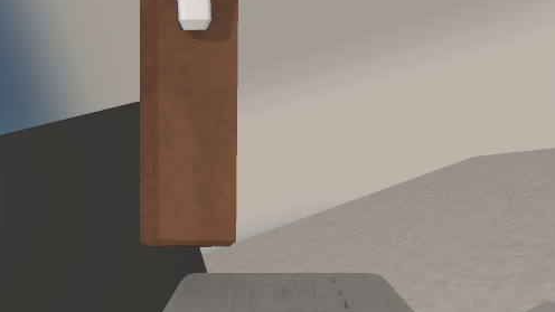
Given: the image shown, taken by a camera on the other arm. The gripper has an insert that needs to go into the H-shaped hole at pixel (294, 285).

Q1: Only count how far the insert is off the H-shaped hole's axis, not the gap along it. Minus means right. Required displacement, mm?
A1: -27 mm
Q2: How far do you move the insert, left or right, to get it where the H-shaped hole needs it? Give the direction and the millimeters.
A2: 27 mm right
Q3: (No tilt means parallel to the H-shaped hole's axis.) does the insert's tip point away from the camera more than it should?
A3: no
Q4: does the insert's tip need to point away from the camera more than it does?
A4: yes
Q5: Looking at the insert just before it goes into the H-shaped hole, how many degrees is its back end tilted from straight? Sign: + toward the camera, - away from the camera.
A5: -11°
